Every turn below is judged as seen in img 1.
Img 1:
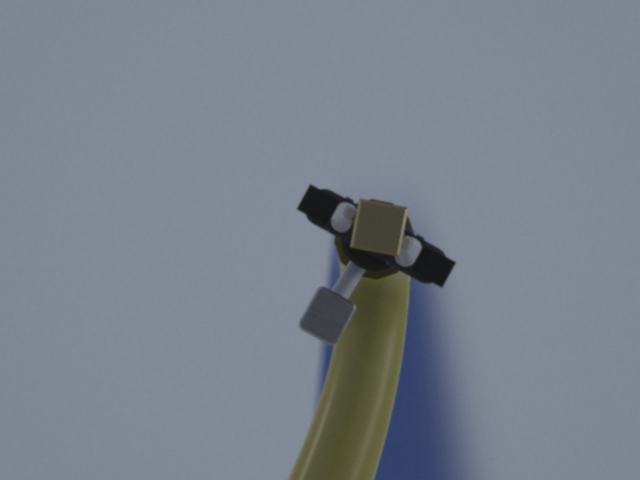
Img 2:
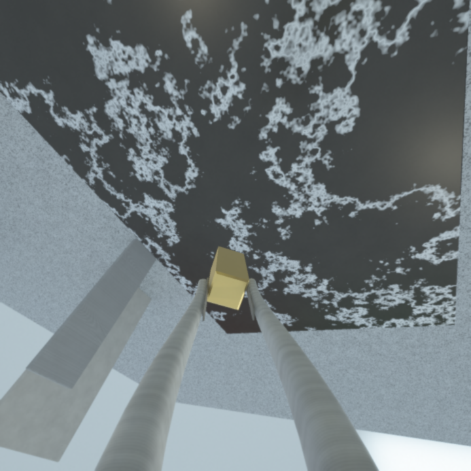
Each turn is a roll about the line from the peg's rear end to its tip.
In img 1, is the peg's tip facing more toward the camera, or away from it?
toward
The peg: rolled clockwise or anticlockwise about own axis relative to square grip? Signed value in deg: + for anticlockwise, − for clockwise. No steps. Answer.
18
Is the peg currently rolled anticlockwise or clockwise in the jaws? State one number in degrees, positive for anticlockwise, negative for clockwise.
18
